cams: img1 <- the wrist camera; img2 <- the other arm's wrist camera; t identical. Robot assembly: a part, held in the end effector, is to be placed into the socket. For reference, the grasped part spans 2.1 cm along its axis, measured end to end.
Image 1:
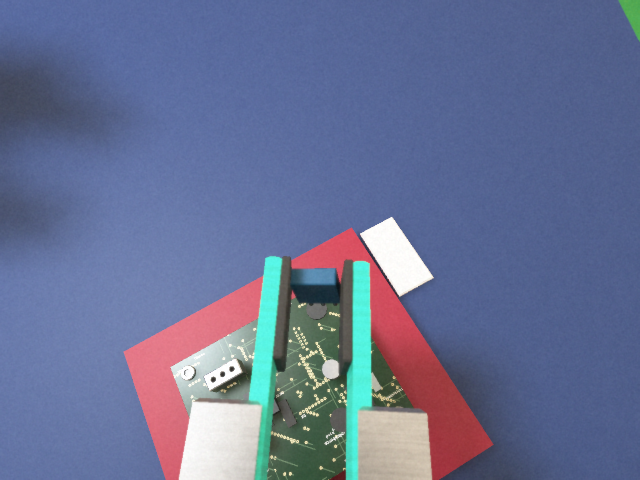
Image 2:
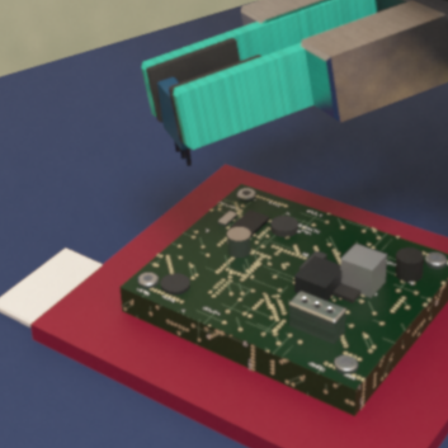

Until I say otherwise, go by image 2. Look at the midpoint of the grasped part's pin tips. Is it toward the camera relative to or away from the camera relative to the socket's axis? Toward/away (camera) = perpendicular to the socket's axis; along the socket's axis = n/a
Away
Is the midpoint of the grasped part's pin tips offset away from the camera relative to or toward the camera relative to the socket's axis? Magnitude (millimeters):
25.0 mm away
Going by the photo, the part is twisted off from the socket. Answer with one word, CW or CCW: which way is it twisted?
CW
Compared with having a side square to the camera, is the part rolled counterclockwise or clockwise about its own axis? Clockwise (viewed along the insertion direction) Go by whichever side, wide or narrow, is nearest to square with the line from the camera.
Counterclockwise
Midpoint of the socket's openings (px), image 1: [222, 374]
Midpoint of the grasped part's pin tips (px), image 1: [323, 303]
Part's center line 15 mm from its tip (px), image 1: [315, 284]
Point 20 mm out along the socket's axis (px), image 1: [201, 367]
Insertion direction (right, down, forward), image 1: [0.10, 0.39, 0.91]
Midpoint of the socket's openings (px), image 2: [317, 305]
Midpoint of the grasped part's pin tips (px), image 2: [183, 157]
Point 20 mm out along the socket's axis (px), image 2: [318, 238]
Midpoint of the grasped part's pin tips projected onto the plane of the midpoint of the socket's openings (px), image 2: [188, 245]
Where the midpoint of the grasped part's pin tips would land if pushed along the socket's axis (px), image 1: [330, 323]
